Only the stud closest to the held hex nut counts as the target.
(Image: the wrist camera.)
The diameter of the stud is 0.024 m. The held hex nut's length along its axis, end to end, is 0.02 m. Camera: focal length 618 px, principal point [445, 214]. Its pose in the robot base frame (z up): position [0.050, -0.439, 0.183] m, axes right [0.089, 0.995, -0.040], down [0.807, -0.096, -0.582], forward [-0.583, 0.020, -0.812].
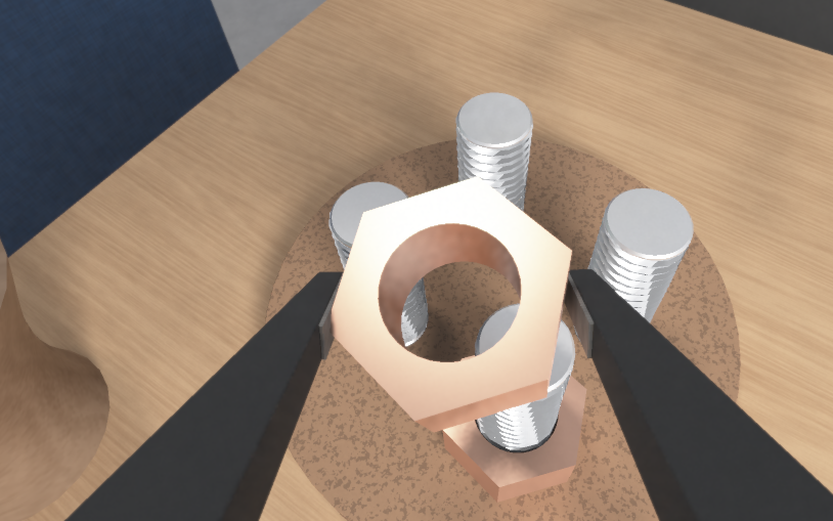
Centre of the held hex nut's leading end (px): [461, 319]
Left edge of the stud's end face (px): [479, 342]
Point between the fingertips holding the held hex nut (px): [455, 282]
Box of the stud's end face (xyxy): [479, 304, 572, 391]
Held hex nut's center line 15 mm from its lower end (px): [452, 298]
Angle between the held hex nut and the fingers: 41.1°
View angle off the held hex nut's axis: 16.0°
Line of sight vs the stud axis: 24.1°
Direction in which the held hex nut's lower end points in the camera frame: [0.14, 0.41, 0.90]
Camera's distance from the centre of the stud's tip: 14.9 cm
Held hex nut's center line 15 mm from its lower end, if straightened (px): [460, 283]
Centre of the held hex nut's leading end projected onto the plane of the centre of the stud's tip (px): [463, 362]
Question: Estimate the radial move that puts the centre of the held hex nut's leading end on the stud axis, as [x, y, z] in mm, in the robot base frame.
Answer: [-2.5, 14.9, 0.0]
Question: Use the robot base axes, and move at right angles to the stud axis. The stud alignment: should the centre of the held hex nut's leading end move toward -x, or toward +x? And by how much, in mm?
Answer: 3 mm -x
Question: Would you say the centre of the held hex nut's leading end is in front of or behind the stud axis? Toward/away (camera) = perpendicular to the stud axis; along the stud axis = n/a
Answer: In front
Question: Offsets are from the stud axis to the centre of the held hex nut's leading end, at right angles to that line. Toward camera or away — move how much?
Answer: 5 mm away from the camera.
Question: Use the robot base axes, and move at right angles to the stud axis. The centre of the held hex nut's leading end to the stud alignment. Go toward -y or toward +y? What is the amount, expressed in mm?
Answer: 15 mm +y
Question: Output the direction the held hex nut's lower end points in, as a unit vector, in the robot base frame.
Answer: [-0.18, 0.11, -0.98]
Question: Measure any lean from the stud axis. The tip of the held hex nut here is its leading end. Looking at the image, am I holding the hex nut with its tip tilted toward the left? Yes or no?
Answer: No
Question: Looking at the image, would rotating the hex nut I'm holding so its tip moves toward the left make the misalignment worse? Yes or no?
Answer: No
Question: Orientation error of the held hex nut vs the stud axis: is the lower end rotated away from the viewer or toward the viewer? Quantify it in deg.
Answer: 11.8° away
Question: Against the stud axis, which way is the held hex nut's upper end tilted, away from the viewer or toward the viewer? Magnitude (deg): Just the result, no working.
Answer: 11.8° toward
